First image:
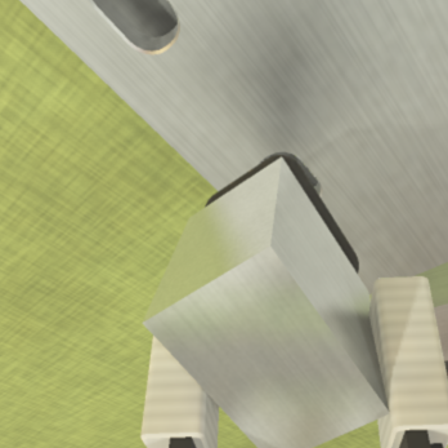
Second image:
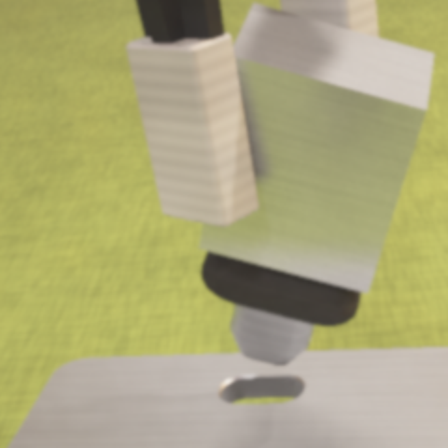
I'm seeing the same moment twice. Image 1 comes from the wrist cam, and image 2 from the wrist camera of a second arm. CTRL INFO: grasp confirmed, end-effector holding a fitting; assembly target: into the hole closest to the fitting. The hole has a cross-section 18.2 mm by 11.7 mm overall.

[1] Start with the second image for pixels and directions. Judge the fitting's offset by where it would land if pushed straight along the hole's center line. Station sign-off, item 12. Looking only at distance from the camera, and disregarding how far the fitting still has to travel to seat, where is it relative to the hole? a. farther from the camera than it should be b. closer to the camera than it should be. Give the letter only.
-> b
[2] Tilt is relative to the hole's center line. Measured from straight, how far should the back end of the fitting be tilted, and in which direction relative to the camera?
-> 15°, away from the camera
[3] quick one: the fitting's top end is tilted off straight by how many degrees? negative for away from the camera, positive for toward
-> +15°
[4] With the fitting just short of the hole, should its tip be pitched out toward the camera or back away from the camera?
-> Out toward the camera
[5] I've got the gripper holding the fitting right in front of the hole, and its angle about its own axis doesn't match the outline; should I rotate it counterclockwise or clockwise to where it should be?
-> Rotate it 2° counterclockwise.
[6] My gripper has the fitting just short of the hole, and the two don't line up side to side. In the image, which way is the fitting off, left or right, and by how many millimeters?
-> Right, 2 mm
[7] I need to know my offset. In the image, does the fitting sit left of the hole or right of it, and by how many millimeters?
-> Right of it, 2 mm
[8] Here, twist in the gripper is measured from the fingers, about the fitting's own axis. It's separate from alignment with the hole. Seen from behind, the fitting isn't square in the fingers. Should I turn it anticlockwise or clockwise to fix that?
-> clockwise
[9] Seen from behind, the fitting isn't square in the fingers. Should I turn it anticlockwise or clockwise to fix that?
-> clockwise
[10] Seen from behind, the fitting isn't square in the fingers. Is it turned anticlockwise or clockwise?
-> anticlockwise
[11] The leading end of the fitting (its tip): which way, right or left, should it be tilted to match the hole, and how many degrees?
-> Right, 15°
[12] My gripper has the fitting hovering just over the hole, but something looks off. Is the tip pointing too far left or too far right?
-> Too far left.
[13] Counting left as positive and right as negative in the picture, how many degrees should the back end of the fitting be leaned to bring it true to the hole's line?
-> 15°
